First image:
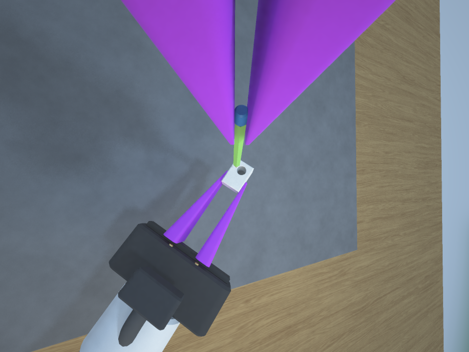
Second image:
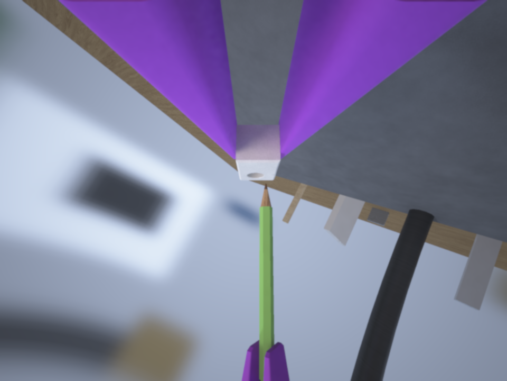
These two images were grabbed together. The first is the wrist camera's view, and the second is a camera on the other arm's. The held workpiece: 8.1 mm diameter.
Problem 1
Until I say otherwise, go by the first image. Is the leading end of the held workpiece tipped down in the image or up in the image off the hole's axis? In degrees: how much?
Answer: Down, 1°
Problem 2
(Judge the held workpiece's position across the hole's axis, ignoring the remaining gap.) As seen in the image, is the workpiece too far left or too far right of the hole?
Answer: Too far left
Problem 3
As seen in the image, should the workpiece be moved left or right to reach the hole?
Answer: Right
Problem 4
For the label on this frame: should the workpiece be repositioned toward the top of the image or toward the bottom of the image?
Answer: Bottom
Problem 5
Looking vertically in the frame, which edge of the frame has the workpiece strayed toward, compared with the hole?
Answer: The top edge
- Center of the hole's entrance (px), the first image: (241, 170)
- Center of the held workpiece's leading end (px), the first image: (236, 167)
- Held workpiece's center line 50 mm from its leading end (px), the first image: (237, 152)
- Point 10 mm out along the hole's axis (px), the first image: (241, 168)
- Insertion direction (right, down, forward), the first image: [0.00, 0.21, 0.98]
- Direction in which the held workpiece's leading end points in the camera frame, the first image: [-0.02, 0.22, 0.97]
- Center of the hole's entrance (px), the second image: (255, 175)
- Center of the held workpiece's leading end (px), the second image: (265, 183)
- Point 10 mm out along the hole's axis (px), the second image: (255, 190)
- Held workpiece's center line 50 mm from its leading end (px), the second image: (266, 266)
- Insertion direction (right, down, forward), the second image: [0.00, -0.97, 0.25]
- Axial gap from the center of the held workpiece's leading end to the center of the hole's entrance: 5.9 mm
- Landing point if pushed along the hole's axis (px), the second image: (265, 175)
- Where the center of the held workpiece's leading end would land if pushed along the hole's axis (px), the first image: (236, 168)
